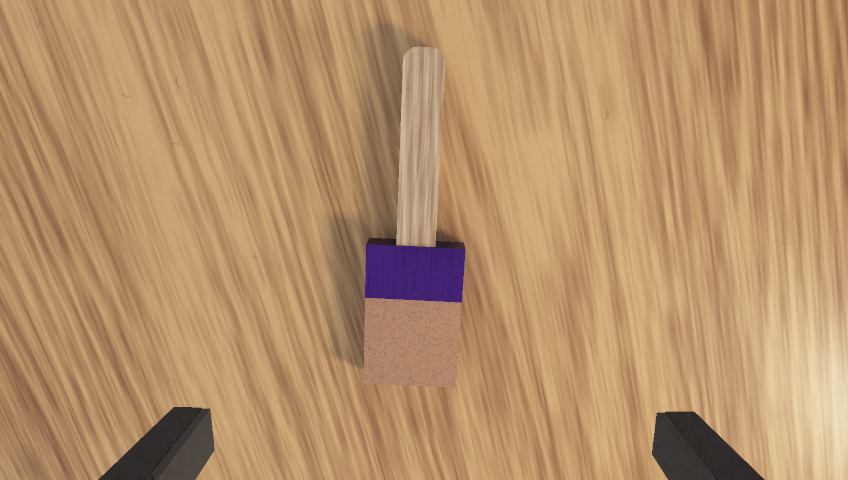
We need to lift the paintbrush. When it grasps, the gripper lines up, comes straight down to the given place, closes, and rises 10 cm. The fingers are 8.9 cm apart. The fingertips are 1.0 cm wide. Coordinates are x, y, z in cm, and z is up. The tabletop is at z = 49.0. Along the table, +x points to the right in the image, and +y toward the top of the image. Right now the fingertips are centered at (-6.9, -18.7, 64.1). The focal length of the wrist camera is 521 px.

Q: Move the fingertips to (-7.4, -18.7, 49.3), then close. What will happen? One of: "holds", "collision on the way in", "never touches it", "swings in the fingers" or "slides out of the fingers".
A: holds
